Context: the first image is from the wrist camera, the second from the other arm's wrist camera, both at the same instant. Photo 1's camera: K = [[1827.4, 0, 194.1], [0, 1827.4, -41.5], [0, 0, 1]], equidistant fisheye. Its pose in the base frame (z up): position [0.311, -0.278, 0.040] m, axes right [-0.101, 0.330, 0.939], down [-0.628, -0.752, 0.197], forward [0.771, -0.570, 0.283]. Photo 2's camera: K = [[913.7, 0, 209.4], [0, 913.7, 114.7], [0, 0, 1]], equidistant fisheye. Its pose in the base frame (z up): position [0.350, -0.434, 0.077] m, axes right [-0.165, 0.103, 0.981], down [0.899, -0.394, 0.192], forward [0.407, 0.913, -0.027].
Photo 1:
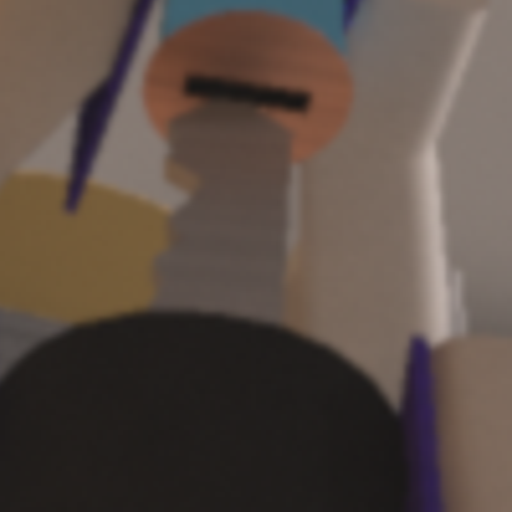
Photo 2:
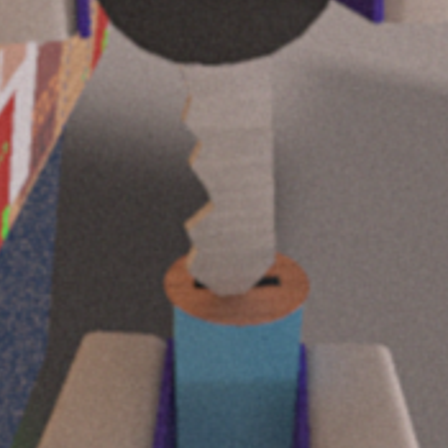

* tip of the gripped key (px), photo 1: (231,112)
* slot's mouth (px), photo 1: (247,93)
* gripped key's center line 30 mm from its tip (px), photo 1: (199,406)
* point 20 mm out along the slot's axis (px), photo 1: (239,303)
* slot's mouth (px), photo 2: (237,282)
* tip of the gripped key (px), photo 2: (230,289)
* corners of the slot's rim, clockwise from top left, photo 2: (192,278), (279,275), (282,287), (193,290)
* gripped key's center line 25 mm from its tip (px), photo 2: (219,44)
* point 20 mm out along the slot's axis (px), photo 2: (242,101)
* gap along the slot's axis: 0.3 mm
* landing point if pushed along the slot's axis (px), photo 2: (230,292)
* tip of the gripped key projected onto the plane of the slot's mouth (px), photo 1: (231,109)
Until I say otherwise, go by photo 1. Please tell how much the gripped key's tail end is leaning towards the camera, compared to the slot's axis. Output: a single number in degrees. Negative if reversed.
6.9
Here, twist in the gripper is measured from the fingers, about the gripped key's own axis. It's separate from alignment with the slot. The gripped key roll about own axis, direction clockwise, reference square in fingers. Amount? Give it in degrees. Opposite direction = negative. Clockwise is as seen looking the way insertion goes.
1.4
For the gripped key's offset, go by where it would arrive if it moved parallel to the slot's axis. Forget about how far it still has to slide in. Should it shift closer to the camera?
Yes
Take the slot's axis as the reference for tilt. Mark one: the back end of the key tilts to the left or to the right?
left
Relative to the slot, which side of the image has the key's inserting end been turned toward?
Right
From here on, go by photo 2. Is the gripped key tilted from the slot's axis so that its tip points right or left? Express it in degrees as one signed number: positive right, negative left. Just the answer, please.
3.6
